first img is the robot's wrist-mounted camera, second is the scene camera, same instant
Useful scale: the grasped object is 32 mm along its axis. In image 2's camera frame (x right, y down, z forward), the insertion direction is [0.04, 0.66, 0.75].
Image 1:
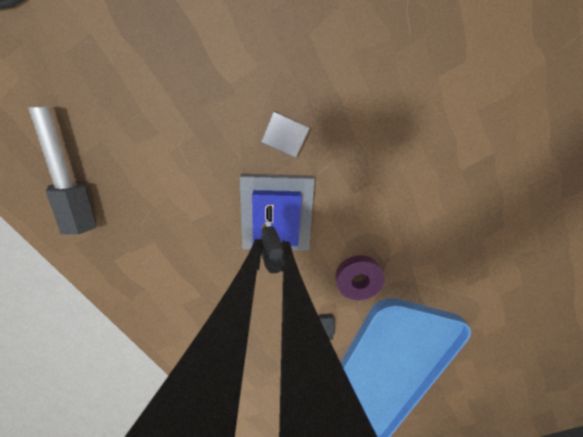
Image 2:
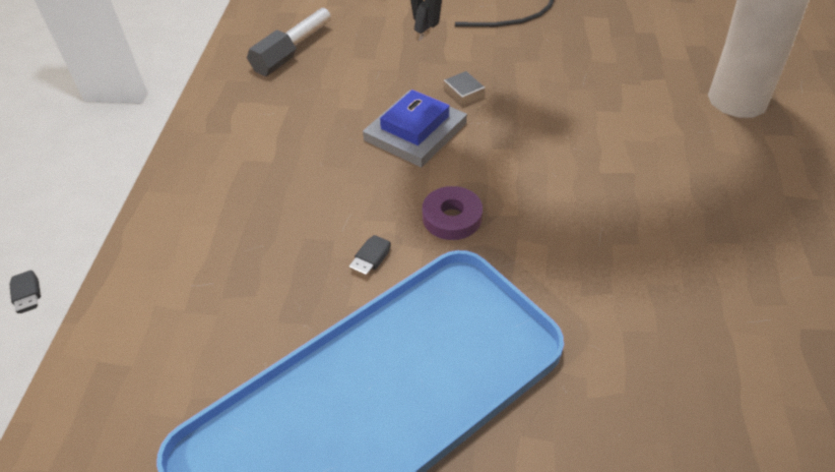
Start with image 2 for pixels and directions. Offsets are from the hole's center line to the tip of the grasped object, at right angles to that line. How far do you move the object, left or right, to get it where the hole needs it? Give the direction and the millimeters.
8.0 mm left

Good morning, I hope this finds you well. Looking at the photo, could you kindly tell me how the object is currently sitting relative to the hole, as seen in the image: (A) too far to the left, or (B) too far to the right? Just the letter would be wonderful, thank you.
B
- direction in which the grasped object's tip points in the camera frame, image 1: [-0.22, -0.45, 0.86]
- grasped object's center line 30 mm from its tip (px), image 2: (428, 4)
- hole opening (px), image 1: (269, 213)

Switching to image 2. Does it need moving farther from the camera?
No.

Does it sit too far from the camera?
Yes.

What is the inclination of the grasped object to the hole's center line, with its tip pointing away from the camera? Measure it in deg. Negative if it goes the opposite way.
9

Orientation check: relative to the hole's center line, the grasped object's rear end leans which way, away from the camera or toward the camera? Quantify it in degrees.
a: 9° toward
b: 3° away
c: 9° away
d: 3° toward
a
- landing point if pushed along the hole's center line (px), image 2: (423, 96)
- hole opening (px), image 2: (414, 104)
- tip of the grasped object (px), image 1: (265, 232)
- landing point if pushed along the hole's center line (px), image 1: (269, 198)
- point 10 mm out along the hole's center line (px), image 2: (413, 95)
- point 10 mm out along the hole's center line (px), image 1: (268, 218)

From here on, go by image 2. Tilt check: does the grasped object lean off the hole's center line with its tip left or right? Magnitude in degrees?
left, 10°
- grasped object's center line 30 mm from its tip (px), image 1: (274, 259)
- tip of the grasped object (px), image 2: (422, 36)
